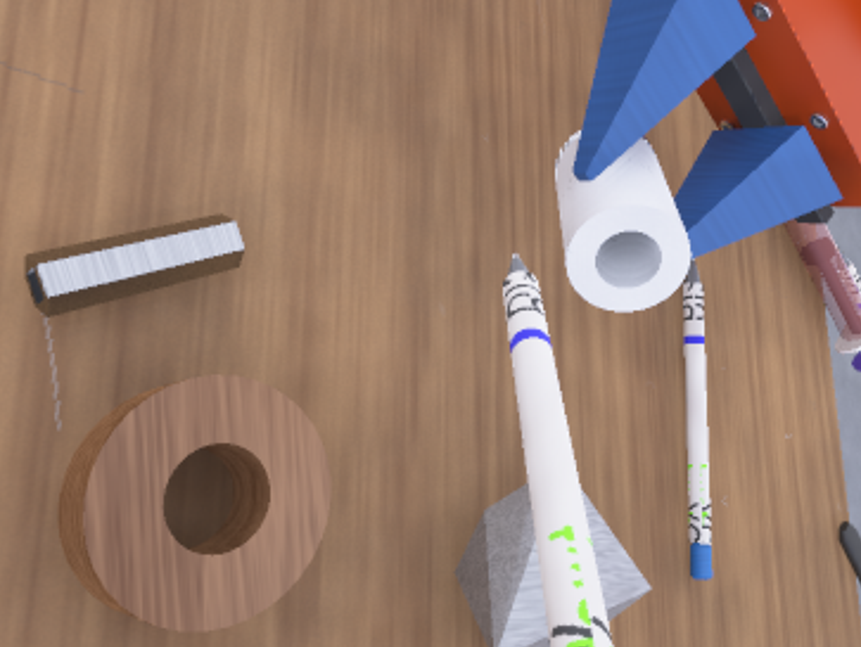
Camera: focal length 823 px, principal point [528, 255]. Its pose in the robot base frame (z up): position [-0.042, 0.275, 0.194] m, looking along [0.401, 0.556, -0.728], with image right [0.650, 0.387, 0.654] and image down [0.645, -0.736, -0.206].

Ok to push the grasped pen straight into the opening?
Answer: Not yet. Tilt the grasped pen's back end 4 deg left, pivoting on its leading end. Move the grasped pen 0.0246 m right and 0.0071 m away from the camera. Then slide it straight in.

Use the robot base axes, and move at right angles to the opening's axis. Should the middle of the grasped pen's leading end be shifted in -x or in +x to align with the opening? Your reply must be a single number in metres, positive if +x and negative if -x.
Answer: 0.0191

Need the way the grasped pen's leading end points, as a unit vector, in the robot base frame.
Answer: [-0.04, 0.81, -0.59]

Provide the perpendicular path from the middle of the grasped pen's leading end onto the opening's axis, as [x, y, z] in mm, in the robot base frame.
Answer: [19.1, 9.2, 14.4]

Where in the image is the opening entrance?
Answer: [628, 260]

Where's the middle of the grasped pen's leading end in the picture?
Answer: [514, 254]

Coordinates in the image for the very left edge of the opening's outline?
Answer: [595, 264]

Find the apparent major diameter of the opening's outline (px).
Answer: 67

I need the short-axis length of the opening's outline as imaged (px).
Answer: 56

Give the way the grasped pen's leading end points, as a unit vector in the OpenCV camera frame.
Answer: [-0.10, -0.50, 0.86]

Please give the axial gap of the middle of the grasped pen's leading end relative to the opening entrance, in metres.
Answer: 0.0026

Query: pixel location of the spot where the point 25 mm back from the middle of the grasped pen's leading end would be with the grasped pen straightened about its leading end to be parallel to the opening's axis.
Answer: [516, 320]

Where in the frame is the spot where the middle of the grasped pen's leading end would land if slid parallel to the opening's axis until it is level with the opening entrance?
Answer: [514, 248]
